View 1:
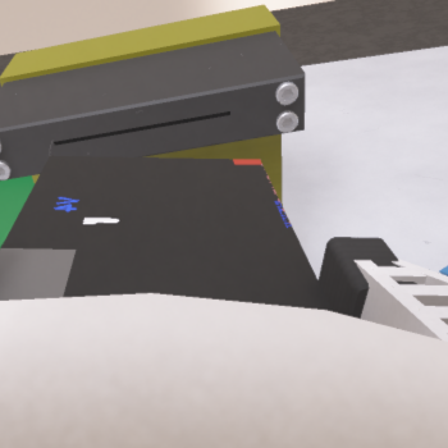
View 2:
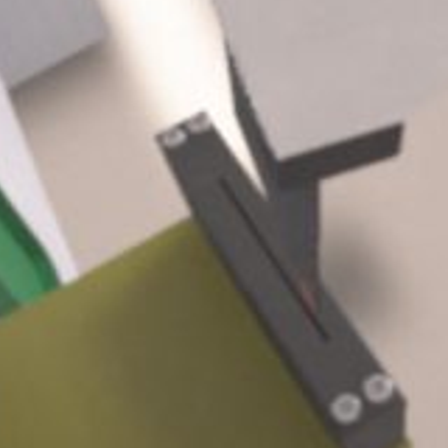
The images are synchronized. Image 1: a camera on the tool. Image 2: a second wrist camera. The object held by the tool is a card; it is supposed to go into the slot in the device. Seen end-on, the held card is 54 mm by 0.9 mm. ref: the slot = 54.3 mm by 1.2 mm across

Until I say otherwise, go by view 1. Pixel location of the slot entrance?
(140, 128)

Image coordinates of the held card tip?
(154, 159)

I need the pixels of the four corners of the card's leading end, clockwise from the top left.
(55, 155), (254, 159), (254, 162), (55, 159)

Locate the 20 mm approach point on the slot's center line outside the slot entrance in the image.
(139, 157)

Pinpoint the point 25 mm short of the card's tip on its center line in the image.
(153, 196)

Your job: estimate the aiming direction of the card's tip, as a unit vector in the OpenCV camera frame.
[0.03, -0.56, 0.83]

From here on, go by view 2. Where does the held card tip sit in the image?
(272, 206)

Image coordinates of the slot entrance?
(270, 255)

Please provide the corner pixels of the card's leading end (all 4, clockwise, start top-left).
(234, 120), (238, 119), (316, 308), (312, 309)

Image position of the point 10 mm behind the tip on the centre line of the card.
(269, 180)

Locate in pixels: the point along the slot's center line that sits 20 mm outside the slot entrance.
(257, 216)

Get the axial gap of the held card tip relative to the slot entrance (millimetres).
28.7

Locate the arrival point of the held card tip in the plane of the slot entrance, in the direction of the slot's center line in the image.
(289, 264)

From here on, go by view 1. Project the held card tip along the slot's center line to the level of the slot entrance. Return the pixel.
(154, 117)

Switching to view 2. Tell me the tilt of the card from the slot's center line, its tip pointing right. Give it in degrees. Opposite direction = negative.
-6

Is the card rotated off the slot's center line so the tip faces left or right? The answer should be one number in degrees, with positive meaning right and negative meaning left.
-6

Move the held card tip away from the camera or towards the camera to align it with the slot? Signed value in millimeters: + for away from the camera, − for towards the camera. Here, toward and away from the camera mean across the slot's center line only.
3.9

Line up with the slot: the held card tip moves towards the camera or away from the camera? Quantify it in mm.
3.9 mm away

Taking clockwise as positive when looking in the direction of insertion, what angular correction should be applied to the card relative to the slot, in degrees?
-11°

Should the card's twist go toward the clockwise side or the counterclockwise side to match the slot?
counterclockwise

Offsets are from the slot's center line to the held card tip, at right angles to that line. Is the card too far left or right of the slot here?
right

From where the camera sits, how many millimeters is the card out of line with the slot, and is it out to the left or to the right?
3.7 mm, to the right
